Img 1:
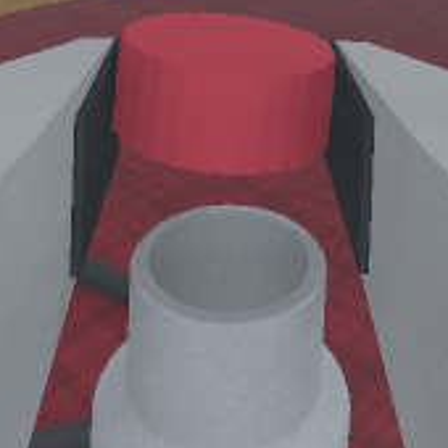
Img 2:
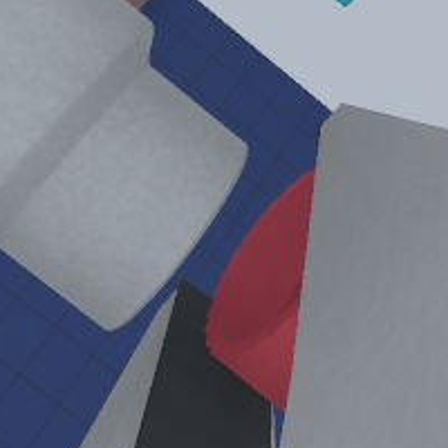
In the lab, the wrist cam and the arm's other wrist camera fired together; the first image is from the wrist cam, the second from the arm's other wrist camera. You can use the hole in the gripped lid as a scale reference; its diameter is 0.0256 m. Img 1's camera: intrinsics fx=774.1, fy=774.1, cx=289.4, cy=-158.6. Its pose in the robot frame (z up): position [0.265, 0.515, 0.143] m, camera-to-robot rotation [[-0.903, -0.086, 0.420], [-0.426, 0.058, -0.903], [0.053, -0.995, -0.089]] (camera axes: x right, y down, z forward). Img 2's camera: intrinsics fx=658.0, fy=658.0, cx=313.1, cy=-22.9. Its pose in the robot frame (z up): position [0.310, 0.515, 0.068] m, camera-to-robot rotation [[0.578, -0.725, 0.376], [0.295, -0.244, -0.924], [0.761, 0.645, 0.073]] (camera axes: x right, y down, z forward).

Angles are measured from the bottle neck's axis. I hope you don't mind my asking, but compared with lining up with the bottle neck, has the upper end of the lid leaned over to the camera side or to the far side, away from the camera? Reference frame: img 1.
Far side
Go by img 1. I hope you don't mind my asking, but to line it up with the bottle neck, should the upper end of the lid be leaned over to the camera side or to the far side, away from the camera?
Camera side
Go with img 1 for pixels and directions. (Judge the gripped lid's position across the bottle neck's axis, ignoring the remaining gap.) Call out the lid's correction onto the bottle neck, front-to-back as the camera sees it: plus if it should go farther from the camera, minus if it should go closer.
-9 mm
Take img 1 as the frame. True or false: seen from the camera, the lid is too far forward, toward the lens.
False
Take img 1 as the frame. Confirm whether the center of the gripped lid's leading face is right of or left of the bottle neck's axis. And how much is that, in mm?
2 mm left
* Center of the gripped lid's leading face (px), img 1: (220, 126)
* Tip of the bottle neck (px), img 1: (229, 256)
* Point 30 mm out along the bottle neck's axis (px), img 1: (240, 27)
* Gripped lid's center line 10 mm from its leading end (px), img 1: (229, 54)
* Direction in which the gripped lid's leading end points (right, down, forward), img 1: [-0.12, 0.99, 0.01]
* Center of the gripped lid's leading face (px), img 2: (282, 247)
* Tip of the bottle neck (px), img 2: (182, 232)
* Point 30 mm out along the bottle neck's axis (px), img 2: (374, 385)
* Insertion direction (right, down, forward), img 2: [-0.76, -0.64, -0.07]
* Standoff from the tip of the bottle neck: 13 mm
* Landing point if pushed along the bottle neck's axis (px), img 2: (206, 186)
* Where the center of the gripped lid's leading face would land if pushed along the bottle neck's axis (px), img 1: (216, 217)
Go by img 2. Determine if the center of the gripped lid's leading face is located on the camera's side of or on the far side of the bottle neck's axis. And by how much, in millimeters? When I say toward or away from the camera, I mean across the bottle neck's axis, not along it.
7 mm to the far side
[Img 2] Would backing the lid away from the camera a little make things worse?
Yes
